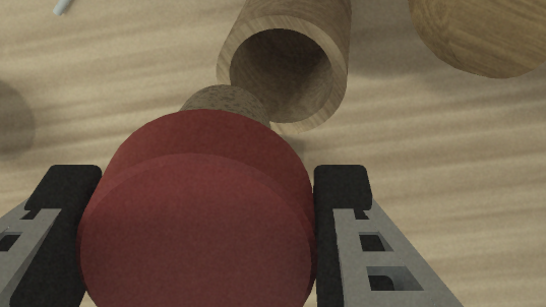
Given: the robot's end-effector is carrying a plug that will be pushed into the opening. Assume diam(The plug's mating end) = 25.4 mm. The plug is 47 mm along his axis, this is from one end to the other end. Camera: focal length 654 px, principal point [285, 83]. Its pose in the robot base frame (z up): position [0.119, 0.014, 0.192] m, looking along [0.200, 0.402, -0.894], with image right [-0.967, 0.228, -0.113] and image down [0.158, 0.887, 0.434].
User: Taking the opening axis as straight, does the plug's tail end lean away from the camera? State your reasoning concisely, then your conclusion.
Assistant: If it were straight, the plug would be seen about 32° from end-on
It's seen about 26° from end-on
Its tail end leans 32 - 26 = 6° toward the camera, so its tip points away from the camera
Answer: no
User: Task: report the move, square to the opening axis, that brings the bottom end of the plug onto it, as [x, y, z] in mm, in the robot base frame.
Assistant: [-8.7, 2.3, 0.0]
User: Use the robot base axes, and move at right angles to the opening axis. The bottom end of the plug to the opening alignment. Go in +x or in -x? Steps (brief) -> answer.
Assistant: Move right ≈ 8.7 mm, along [-0.86, 0.51, 0.00]
Move away from the camera ≈ -2.5 mm, along [0.51, 0.86, 0.00]
x: 8.7 × -0.86 + -2.5 × 0.51 = -8.8 mm
Answer: -x
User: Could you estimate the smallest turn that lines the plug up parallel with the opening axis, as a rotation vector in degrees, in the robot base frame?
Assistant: [-3, 7, 0]
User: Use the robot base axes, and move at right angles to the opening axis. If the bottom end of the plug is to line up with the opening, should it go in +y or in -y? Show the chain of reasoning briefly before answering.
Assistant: Move right ≈ 8.7 mm, along [-0.86, 0.51, 0.00]
Move away from the camera ≈ -2.5 mm, along [0.51, 0.86, 0.00]
y: 8.7 × 0.51 + -2.5 × 0.86 = 2.3 mm
Answer: +y
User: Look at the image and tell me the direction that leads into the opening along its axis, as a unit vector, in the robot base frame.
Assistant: [0.00, 0.00, -1.00]
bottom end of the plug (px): [224, 126]
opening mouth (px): [281, 77]
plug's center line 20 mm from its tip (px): [214, 173]
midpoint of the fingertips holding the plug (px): [209, 202]
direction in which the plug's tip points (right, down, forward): [0.00, -0.37, 0.93]
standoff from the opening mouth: 26.1 mm
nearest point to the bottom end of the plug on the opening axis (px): [266, 130]
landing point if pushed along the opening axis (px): [244, 74]
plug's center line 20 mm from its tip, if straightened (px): [202, 180]
